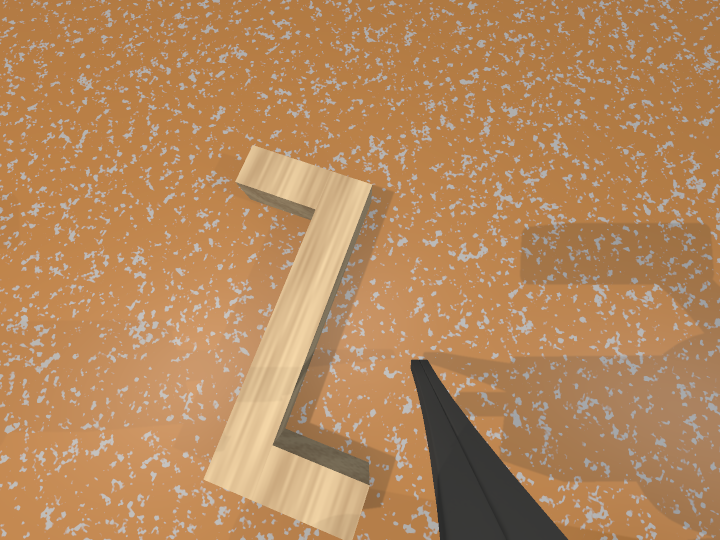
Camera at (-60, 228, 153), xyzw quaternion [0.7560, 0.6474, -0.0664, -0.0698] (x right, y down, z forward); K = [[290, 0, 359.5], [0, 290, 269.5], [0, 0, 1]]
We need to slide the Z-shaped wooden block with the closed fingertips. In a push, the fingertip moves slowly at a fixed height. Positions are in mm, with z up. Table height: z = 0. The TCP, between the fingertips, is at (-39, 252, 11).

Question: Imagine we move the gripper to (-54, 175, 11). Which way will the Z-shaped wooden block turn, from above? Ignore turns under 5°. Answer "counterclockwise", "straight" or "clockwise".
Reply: clockwise
